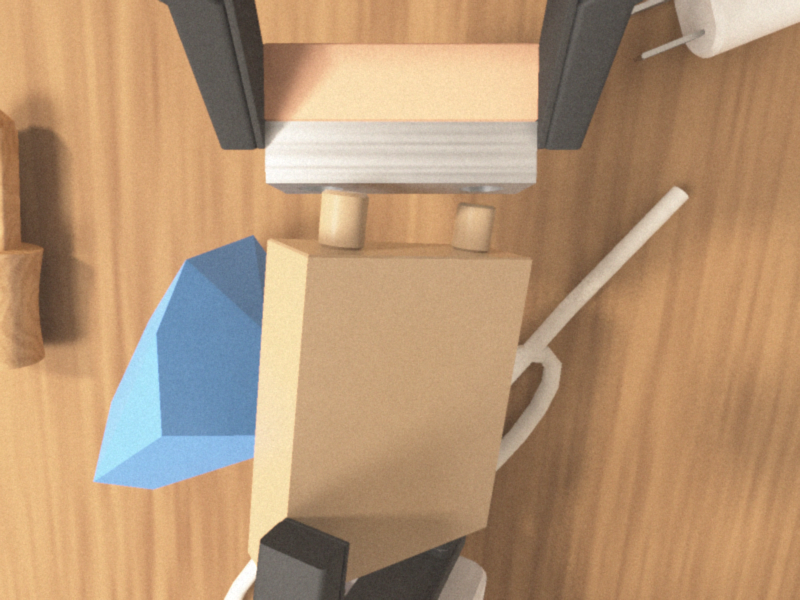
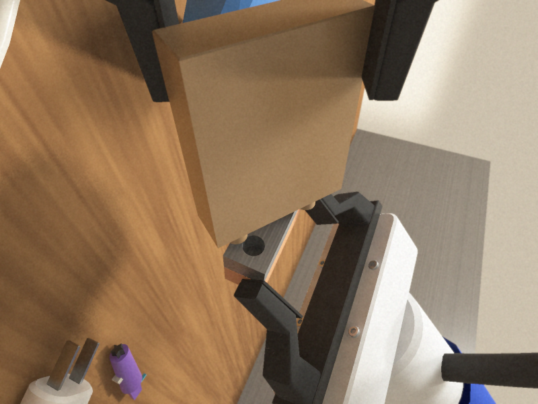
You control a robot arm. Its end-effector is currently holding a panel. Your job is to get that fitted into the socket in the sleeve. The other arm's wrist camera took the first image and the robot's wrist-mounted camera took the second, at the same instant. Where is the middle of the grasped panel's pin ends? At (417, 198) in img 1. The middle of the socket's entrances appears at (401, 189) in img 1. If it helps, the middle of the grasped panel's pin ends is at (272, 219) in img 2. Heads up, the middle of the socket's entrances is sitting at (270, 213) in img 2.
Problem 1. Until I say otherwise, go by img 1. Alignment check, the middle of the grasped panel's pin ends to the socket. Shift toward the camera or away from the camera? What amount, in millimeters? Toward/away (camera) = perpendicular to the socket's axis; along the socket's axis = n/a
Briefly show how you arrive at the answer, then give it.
Img 1: leading end at (417, 198), socket at (401, 189)
Img 2: leading end at (272, 219), socket at (270, 213)
Let g be the gap along the axis, d the offset away from img 1's camera, and s the offset to the right in img 1
s ≈ 3.1 mm
In img 1 it looks 1.7 mm out along the axis: 0.99 g + 0.12 d = 1.7
In img 2 it looks 1.1 mm across the axis (right is positive): -0.96 d - 0.27 s = 1.1
Solving: g = 2.0 mm, d = -2.0 mm
So: Away, 2.0 mm

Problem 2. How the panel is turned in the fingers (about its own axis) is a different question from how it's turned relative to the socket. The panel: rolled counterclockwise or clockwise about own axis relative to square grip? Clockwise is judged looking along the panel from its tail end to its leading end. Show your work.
Across its leading end, its midline runs from (325, 189) to (490, 205)
Square in the fingers, that would run from (372, 197) to (449, 199)
So it's rolled about 32° counterclockwise
So: Counterclockwise

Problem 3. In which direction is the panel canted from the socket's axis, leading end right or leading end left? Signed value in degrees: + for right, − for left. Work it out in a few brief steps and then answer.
Leading end at (417, 198)
50 mm back along its center line: (387, 440)
If it were straight, that would be at (416, 457)
The difference has a component of 29.5 px left
At about 4.96 px/mm, that's 29.5 / 4.96 = 5.9 mm
Its tail end leans asin(5.9 / 50) = 7° that way, so its leading end points right
So: 7

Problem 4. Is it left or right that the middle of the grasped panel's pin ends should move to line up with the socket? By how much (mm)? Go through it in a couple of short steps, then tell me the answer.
Leading end at (417, 198), socket at (401, 189)
Gap along the axis ≈ 2.0 mm
Pushed straight in, it lands at (417, 187)
Its miss has a component of 16.5 px right
Scale that way ≈ 5.28 px/mm
Offset = 16.5 / 5.28 = 3.1 mm
So: Left, 3.1 mm

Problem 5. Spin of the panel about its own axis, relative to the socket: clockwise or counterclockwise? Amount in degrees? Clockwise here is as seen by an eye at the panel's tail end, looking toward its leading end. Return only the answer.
Clockwise, 36 degrees

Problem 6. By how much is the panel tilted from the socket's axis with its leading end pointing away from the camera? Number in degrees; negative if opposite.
-8

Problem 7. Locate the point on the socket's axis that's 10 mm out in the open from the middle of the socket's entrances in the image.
(401, 241)

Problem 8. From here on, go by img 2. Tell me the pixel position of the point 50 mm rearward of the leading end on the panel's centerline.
(270, 106)

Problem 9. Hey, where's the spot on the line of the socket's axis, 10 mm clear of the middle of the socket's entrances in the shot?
(271, 199)

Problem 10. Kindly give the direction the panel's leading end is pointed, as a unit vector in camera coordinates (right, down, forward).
[0.01, 0.67, 0.74]

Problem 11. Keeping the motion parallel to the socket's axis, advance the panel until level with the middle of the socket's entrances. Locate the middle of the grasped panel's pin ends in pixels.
(271, 221)
